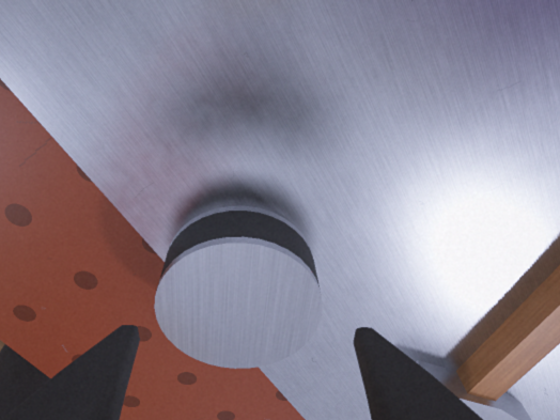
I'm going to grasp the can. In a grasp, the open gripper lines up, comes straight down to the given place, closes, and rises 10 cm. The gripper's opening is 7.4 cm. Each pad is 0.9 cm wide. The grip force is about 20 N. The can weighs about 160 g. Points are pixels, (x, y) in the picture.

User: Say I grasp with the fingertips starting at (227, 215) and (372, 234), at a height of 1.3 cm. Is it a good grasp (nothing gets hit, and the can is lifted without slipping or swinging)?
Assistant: No
